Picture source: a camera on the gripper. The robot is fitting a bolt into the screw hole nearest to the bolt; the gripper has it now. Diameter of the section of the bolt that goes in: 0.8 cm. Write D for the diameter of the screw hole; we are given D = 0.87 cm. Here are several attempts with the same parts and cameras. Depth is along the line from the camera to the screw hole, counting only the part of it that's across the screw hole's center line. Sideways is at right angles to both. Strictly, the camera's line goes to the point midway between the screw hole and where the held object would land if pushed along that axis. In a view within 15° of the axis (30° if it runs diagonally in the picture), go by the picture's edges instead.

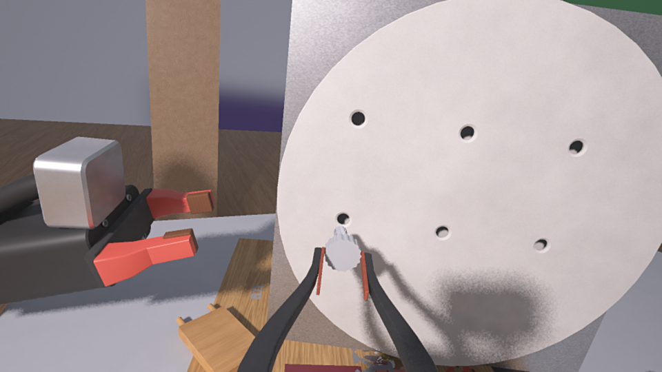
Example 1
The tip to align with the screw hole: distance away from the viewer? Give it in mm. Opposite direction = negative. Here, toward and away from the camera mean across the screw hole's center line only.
3.7
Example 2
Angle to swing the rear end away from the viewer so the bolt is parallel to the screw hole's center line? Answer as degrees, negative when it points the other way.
0
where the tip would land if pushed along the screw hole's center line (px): [340, 214]

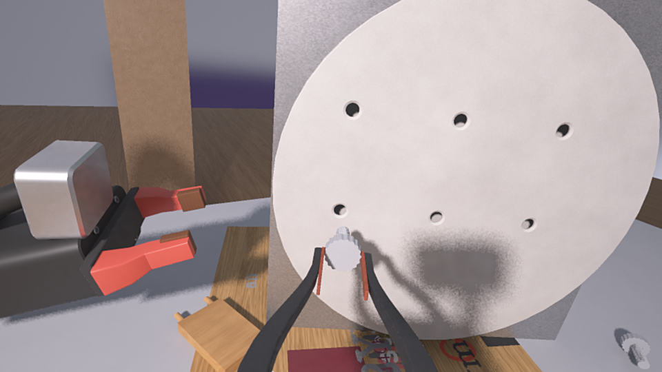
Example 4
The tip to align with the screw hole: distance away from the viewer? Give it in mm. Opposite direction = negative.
0.3
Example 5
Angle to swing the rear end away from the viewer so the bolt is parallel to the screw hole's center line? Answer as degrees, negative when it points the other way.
5
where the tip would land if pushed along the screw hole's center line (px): [339, 210]

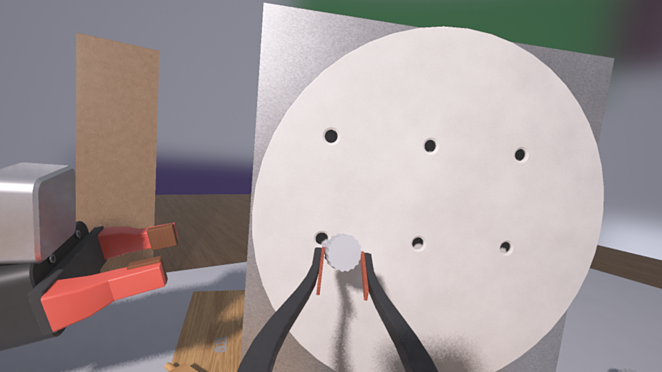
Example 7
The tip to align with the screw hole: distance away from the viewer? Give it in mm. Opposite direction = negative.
1.2
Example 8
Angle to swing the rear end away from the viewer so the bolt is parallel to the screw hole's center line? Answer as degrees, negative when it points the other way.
6
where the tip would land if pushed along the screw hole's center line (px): [323, 236]

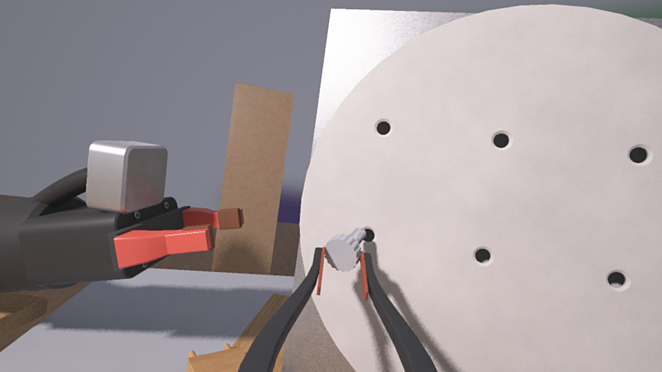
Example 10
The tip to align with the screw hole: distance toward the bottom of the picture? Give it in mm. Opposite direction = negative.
3.2
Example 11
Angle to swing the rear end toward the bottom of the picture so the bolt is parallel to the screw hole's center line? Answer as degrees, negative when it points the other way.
-16
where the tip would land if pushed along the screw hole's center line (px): [362, 230]

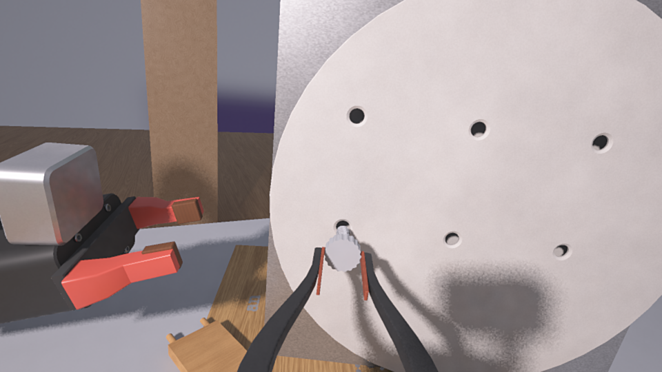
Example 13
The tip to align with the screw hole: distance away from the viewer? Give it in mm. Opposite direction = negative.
0.0
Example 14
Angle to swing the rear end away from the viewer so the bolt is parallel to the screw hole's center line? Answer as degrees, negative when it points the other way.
0
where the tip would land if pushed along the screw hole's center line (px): [342, 227]

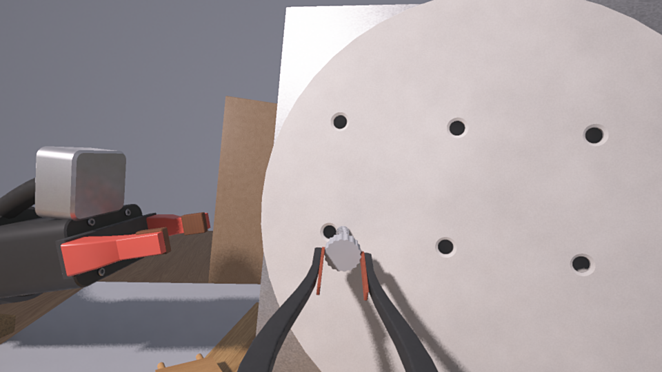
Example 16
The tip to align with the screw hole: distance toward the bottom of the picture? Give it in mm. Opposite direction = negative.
0.9
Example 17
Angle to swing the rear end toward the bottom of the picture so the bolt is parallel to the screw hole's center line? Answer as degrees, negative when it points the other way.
-19
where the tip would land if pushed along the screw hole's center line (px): [343, 231]
